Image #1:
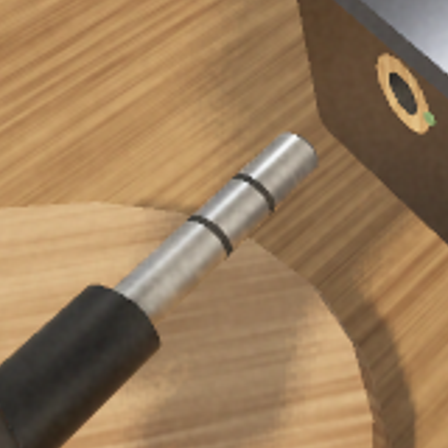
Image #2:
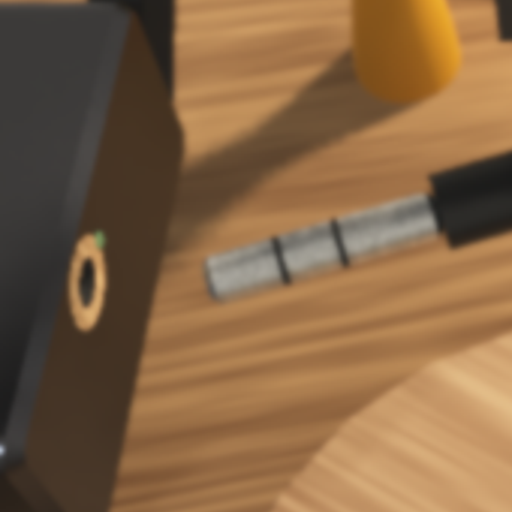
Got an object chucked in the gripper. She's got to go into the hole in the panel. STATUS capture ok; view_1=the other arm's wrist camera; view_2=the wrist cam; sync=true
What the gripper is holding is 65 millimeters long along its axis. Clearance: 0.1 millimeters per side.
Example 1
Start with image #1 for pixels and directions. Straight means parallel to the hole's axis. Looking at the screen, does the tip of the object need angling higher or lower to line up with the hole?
Lower
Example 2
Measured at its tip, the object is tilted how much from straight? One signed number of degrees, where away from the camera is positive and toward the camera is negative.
+14°
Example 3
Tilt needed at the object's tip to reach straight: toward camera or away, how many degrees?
Toward, 14°
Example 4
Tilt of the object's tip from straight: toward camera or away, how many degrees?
Away, 14°
